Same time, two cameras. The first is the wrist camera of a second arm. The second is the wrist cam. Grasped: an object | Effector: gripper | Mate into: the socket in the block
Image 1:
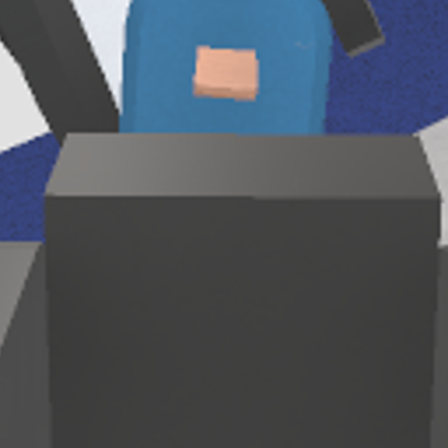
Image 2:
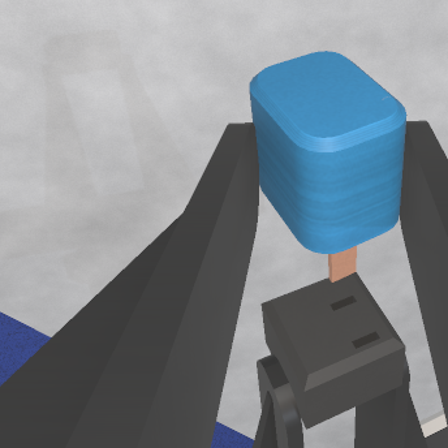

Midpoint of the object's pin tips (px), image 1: (220, 152)
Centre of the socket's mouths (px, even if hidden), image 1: (304, 254)
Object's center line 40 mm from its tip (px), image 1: (225, 69)
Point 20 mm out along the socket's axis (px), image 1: (298, 188)
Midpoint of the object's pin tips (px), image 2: (328, 257)
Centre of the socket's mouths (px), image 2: (354, 320)
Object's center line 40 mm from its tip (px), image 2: (325, 118)
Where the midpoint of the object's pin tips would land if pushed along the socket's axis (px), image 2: (329, 334)
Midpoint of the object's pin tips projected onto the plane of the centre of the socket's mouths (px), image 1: (215, 244)
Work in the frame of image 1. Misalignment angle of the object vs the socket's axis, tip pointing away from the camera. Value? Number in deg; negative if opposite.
-0.4
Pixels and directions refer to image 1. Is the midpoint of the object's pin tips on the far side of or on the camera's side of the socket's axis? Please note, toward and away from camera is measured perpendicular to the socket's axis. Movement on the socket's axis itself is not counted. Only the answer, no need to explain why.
Camera's side
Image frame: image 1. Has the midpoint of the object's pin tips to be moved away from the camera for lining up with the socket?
Yes
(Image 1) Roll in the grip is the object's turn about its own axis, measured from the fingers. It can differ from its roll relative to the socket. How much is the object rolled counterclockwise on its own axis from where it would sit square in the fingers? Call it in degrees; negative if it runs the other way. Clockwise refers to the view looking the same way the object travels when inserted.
29.5
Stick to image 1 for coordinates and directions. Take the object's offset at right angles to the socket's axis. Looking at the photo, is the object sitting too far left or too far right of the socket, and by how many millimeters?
Too far left, 7.6 mm
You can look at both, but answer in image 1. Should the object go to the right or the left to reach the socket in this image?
The right
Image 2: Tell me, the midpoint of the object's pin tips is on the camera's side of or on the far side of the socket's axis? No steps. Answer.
Camera's side
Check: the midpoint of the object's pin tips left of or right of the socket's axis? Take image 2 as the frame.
Left
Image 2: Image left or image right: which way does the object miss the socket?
Image left
